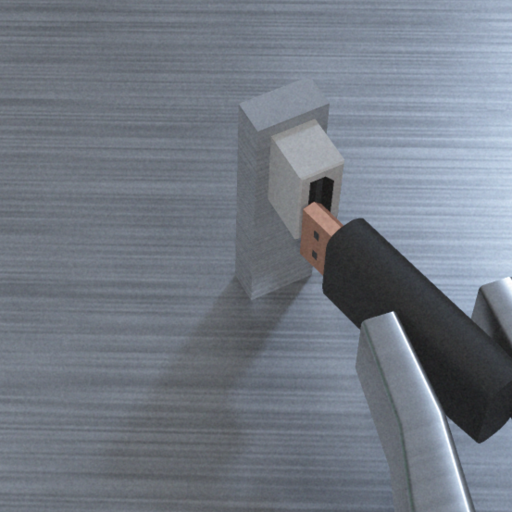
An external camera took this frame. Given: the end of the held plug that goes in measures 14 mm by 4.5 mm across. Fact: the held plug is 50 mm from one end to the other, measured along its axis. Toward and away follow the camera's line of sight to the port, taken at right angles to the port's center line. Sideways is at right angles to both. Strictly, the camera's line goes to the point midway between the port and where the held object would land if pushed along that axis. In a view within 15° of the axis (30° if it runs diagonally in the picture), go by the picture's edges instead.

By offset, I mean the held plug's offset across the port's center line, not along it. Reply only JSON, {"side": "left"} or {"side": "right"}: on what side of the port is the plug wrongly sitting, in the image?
{"side": "left"}
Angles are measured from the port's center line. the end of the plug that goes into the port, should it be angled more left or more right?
right
